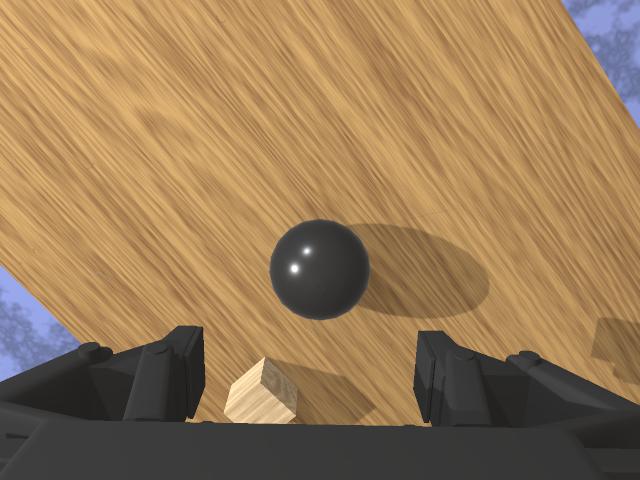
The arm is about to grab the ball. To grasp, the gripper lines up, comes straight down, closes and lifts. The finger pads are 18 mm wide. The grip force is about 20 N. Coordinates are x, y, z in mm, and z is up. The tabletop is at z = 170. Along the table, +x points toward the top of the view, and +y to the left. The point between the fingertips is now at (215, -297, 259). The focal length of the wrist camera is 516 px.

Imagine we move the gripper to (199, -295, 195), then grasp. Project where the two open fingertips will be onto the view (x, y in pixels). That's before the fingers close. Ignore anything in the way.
(237, 312) and (379, 315)

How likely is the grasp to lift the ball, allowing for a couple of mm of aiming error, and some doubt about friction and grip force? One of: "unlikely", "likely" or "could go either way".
could go either way

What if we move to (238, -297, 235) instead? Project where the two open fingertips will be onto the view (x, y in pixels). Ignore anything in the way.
(216, 247) and (404, 251)

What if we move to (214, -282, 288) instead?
(107, 432) and (371, 436)

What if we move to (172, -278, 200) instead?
(194, 380) and (334, 383)

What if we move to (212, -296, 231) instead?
(221, 321) and (396, 324)

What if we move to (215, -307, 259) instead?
(243, 356) and (453, 360)

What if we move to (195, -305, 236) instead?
(249, 376) and (424, 379)

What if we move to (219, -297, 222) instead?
(226, 290) and (395, 293)

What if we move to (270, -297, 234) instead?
(210, 136) and (409, 141)
